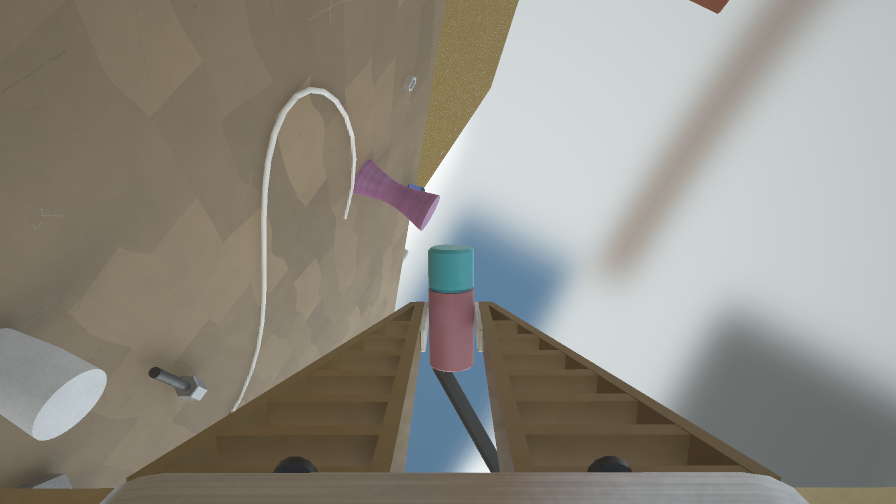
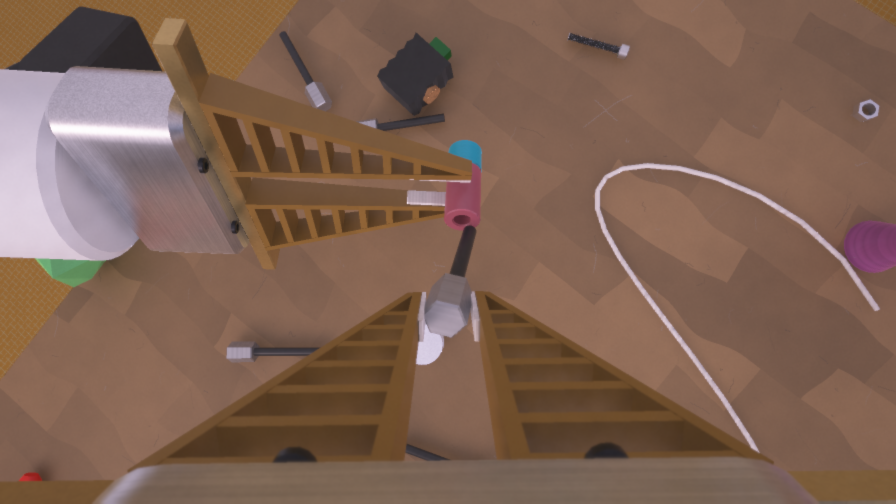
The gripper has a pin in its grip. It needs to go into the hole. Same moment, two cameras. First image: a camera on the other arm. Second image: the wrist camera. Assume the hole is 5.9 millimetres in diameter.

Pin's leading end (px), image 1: (439, 364)
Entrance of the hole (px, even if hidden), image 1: (451, 363)
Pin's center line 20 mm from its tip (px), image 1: (473, 424)
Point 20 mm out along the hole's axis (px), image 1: (452, 428)
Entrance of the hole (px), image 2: (462, 220)
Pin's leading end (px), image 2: (469, 231)
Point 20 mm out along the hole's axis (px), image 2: (459, 270)
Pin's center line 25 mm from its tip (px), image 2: (460, 265)
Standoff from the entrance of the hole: 1.6 mm
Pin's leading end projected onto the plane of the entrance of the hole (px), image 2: (469, 227)
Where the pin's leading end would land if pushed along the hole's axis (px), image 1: (439, 359)

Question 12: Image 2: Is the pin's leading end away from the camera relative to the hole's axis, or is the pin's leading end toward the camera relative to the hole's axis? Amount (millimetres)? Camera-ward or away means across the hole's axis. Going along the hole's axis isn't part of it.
3.9 mm away

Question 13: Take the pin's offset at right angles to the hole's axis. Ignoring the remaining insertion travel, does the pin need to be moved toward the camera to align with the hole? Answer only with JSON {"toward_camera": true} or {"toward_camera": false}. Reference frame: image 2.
{"toward_camera": true}

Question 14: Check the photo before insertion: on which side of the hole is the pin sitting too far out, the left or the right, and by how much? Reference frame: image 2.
The right, 2.9 mm

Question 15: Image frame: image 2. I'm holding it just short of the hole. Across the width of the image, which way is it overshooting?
To the right.

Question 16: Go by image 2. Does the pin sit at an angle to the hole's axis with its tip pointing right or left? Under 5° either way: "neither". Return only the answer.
Right

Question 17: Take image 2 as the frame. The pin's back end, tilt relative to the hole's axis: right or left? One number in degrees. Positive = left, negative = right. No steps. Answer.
6

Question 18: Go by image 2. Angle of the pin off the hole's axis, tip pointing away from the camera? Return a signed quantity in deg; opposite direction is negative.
30

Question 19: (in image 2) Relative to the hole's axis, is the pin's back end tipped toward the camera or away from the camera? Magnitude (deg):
30° toward

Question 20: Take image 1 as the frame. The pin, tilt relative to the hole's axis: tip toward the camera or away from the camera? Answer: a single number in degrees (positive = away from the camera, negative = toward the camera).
11
